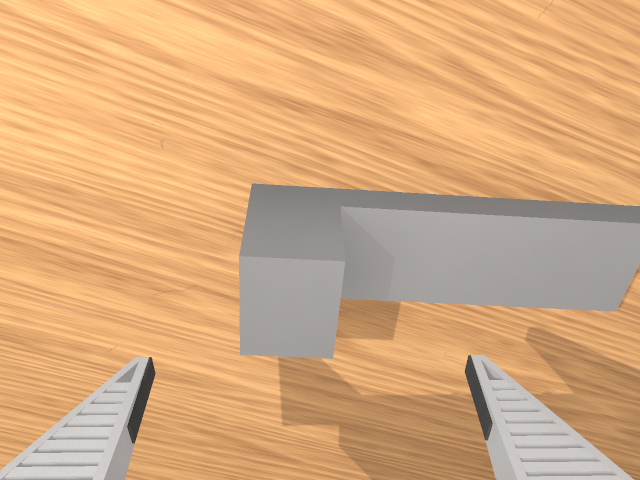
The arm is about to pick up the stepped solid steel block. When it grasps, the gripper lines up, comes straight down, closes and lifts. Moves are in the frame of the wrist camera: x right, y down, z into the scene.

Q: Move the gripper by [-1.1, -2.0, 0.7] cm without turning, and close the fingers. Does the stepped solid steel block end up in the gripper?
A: No

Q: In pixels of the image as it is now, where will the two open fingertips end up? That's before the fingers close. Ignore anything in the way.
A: [125, 295] and [424, 294]

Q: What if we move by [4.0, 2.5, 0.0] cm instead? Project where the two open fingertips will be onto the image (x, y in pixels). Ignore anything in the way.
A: [288, 449] and [599, 446]

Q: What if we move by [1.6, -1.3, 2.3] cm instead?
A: [221, 311] and [495, 310]
